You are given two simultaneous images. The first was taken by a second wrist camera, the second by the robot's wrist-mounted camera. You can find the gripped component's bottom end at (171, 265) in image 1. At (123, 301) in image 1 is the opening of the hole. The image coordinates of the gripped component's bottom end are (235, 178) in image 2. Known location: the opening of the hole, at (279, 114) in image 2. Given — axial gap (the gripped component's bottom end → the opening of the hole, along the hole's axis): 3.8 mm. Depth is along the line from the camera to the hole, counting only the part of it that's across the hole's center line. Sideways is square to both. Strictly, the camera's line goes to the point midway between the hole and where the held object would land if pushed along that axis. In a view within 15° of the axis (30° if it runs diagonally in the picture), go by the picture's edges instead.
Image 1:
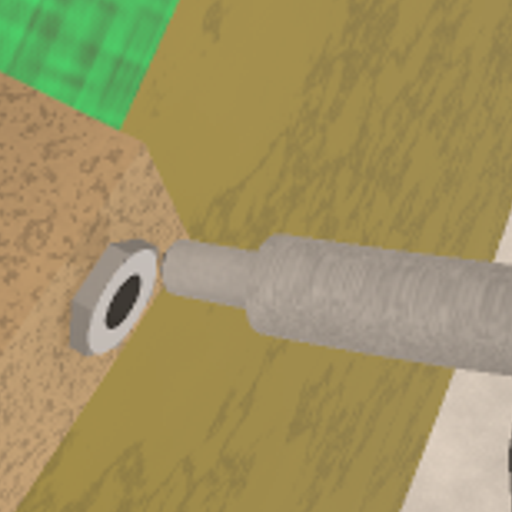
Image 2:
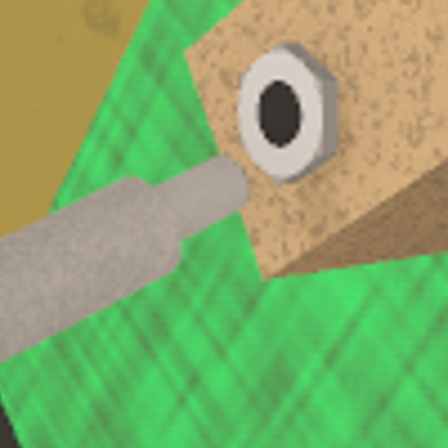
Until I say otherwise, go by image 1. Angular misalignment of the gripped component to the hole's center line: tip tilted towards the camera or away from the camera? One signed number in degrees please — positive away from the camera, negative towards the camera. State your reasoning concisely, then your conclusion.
If it were straight, the gripped component would be seen about 70° from end-on
It's seen about 58° from end-on
Its tail end leans 70 - 58 = 12° towards the camera, so its tip points away from the camera
Answer: +12
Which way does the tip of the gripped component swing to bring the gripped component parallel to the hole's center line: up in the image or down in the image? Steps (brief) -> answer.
Tip at (171, 265)
30 mm back along its center line: (466, 314)
If it were straight, that would be at (455, 398)
The difference has a component of 77.6 px up in the image
At about 11.26 px/mm, that's 77.6 / 11.26 = 6.9 mm
Its tail end leans asin(6.9 / 30) = 13° that way, so its tip points down in the image
Answer: Up
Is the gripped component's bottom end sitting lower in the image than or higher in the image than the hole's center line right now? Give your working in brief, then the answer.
Tip at (171, 265), hole at (123, 301)
Gap along the axis ≈ 3.8 mm
Pushed straight in, it lands at (138, 248)
Its miss has a component of 54.3 px up in the image
Scale that way ≈ 10.01 px/mm
Offset = 54.3 / 10.01 = 5.4 mm
Answer: Higher
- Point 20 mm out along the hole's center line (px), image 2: (109, 126)
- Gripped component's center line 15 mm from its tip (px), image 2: (112, 243)
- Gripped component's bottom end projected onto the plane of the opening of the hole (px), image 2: (265, 175)
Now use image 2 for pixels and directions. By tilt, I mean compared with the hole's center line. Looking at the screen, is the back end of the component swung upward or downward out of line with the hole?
downward
